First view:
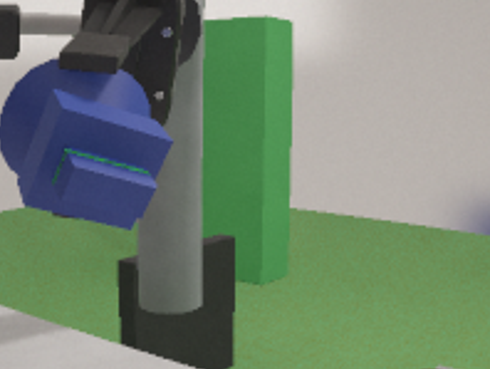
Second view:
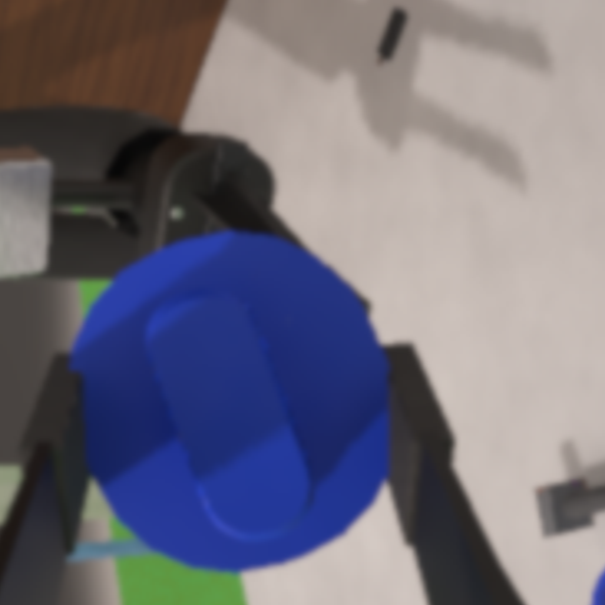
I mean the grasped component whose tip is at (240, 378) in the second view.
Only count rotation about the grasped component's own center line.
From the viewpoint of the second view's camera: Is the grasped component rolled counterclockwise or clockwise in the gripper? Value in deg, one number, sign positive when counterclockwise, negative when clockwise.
+19.1
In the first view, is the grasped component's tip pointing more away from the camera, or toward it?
Toward
